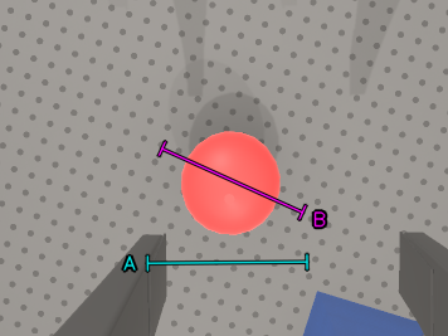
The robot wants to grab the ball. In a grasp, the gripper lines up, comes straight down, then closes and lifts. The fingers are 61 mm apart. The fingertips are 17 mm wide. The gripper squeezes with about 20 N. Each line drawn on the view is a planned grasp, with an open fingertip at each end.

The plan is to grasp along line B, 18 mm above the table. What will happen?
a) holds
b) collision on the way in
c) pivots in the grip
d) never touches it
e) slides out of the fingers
a
